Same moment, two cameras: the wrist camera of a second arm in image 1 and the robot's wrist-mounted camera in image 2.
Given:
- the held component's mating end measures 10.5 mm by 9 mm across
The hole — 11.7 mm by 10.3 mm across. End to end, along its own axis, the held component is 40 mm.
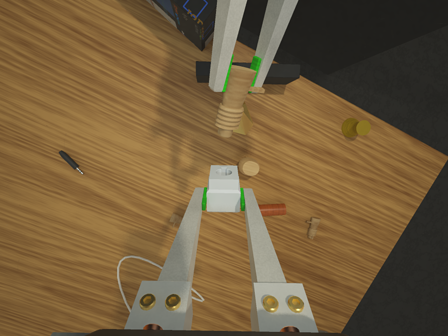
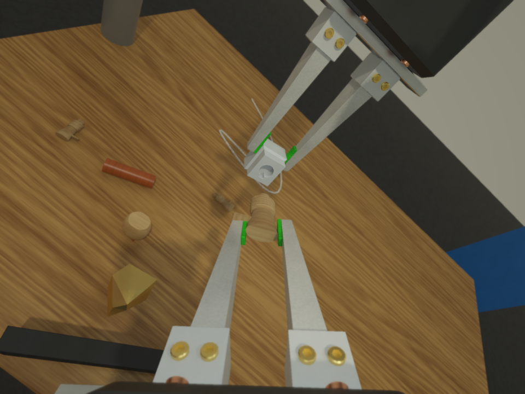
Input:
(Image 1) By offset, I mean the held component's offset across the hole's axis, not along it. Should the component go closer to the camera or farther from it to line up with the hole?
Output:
Closer
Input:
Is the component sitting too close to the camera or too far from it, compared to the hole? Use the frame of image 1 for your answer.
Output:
Too far
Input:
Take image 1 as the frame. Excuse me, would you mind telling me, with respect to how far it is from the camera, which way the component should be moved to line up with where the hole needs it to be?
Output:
Nearer the camera
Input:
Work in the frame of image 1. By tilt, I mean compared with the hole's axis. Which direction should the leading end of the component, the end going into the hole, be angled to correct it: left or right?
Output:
right
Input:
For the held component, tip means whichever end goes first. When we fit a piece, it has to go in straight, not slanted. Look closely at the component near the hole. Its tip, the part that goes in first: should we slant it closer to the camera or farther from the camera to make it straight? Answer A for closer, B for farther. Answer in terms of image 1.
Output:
A
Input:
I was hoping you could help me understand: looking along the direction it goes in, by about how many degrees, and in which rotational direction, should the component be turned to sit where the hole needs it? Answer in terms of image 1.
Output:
18.8° clockwise
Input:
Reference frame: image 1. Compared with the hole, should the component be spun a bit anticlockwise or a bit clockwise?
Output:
clockwise
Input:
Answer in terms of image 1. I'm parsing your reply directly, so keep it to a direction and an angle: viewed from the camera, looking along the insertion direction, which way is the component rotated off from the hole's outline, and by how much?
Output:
counterclockwise 18.8°
